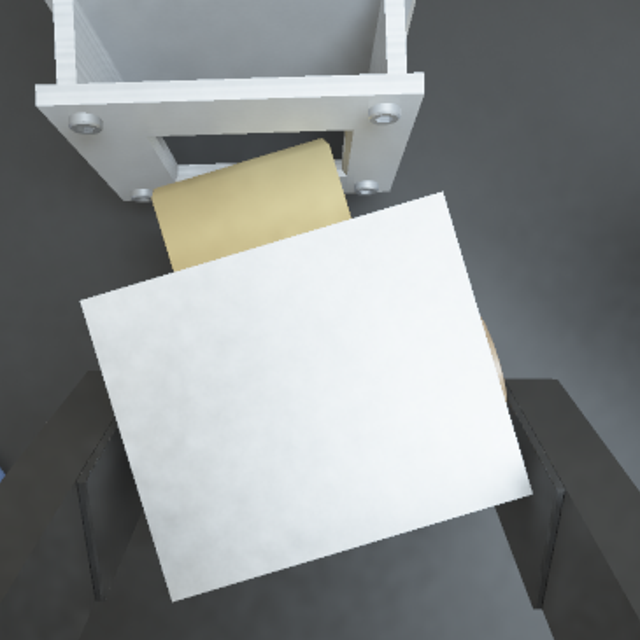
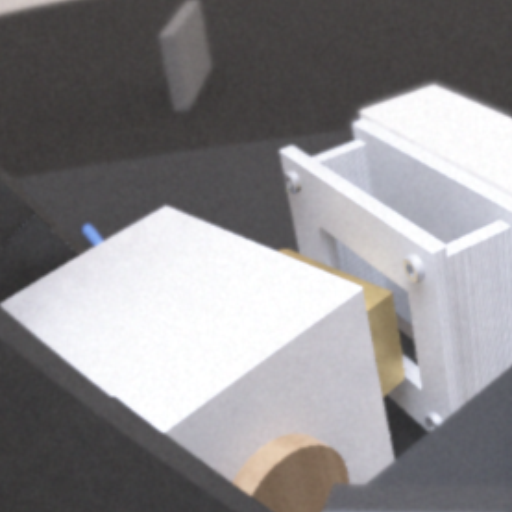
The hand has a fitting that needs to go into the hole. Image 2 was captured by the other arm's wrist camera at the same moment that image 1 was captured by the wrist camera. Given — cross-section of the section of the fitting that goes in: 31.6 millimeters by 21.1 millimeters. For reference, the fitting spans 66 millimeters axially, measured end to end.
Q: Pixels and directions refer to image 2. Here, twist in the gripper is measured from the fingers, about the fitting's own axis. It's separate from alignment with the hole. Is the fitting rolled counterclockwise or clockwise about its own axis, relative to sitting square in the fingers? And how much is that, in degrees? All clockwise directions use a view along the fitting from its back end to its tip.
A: 0°
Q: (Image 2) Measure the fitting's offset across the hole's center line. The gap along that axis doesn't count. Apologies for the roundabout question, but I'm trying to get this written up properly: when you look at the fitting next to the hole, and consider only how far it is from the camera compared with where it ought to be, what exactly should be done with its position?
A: Move it closer to the camera
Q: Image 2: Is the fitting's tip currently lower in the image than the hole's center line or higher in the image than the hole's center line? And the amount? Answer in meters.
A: Higher, 0.001 m
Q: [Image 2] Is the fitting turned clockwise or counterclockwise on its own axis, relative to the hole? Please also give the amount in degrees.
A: Counterclockwise, 1°
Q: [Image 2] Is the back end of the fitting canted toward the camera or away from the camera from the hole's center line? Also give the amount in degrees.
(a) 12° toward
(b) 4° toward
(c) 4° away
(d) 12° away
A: a
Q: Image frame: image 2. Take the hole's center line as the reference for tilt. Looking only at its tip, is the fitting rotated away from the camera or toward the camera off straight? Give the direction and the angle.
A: Away from the camera, 12°
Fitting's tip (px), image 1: [244, 182]
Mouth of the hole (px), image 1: [256, 158]
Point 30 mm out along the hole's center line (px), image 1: [262, 320]
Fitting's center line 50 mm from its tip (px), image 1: [322, 439]
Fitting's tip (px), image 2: [345, 310]
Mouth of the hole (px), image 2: [367, 305]
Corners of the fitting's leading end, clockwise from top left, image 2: [288, 249], [392, 291], [405, 372], [305, 326]
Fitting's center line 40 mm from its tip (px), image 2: [198, 418]
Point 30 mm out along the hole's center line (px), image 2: [240, 367]
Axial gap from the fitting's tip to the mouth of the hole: 0.004 m
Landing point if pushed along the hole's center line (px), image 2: [362, 302]
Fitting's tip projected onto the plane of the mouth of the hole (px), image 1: [243, 159]
